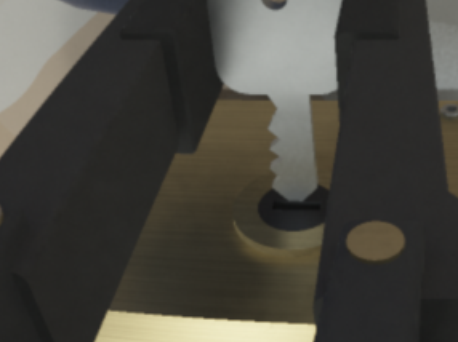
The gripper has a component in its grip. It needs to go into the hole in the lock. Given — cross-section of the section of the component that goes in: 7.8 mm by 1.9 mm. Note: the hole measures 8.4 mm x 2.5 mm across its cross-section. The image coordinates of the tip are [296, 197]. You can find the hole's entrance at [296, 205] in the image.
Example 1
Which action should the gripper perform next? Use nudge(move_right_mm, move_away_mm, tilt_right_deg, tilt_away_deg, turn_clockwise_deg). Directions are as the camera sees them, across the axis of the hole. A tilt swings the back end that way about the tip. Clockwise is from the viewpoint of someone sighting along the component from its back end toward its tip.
nudge(-0.1, -0.2, 0, 0, 0)
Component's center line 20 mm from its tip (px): [285, 100]
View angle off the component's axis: 50.8°
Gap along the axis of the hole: 1.8 mm
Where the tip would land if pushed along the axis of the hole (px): [297, 205]
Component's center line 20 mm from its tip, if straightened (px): [285, 100]
